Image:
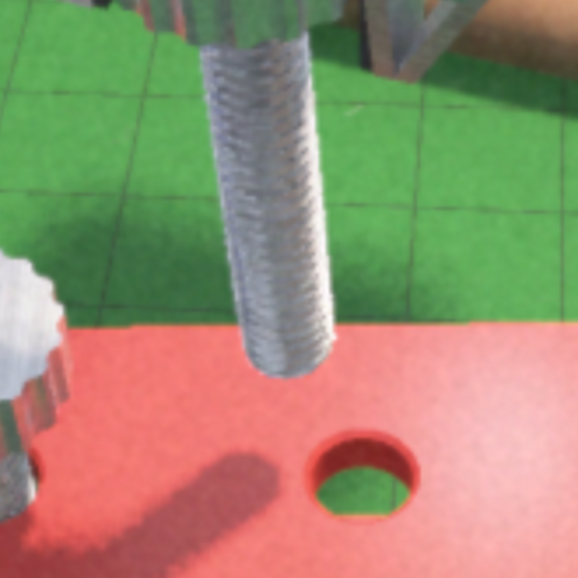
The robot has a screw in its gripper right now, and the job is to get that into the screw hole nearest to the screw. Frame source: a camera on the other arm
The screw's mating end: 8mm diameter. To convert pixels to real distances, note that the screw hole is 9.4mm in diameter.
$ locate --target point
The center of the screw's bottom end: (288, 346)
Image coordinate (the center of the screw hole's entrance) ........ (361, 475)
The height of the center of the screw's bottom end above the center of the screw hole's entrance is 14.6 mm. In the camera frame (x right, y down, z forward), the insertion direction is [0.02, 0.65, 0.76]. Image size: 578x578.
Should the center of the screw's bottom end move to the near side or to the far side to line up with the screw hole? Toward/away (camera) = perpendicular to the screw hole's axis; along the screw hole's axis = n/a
near side

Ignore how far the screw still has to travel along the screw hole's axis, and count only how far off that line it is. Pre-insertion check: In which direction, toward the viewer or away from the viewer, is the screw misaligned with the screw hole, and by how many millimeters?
Away from the viewer, 3.4 mm

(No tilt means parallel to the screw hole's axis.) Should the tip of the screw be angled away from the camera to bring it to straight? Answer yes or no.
no

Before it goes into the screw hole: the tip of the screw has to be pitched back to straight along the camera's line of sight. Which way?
Toward the lens

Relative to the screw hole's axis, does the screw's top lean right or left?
left

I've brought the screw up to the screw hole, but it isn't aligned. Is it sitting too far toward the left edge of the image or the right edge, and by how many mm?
The left edge, 5.9 mm

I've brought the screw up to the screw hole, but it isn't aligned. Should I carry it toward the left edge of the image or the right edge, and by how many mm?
The right edge, 5.9 mm
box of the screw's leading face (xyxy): [244, 311, 332, 382]
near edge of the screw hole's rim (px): (364, 518)
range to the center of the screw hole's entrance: 18.2 cm
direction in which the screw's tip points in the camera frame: [0.05, 0.61, 0.79]
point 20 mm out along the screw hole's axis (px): (357, 332)
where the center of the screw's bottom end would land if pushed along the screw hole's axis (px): (295, 448)
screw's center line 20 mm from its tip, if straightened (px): (277, 183)
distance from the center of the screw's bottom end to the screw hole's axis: 6.8 mm
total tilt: 3 degrees
